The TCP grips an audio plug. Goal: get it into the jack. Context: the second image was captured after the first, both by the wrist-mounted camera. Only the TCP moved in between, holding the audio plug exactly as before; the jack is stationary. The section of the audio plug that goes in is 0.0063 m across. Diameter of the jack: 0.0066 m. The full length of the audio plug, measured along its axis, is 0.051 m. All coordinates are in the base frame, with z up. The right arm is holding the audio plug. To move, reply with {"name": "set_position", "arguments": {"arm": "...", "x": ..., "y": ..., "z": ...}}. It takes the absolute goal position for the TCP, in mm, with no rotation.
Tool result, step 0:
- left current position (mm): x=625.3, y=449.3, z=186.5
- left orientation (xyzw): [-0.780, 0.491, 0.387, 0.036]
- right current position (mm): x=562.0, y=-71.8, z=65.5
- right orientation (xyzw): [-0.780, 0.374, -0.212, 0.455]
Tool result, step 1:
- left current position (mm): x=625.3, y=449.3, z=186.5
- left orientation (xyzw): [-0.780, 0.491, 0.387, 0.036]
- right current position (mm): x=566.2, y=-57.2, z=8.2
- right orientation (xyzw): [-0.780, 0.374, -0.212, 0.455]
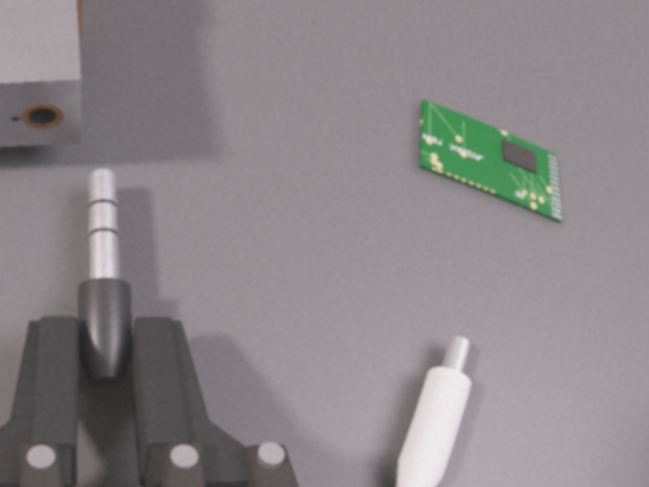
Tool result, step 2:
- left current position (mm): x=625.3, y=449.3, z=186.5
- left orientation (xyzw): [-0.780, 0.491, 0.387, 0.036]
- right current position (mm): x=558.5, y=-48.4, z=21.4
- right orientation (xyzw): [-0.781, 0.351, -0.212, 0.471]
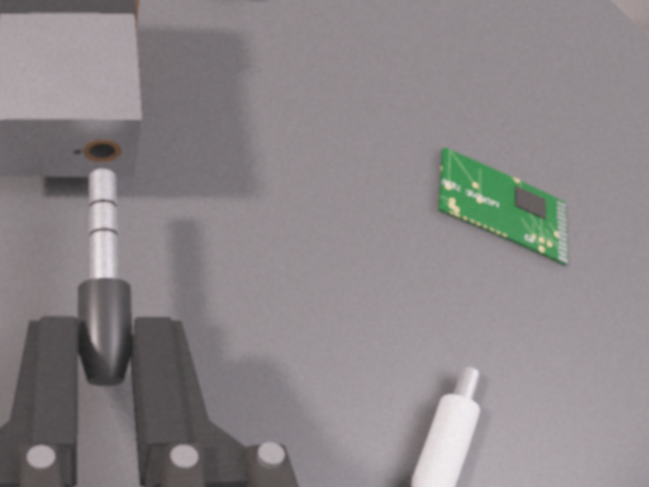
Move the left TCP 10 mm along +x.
{"name": "set_position", "arguments": {"arm": "left", "x": 635.3, "y": 449.3, "z": 186.5}}
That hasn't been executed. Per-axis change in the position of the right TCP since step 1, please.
x=-7.7, y=8.8, z=13.2
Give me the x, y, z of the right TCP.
x=558.5, y=-48.4, z=21.4
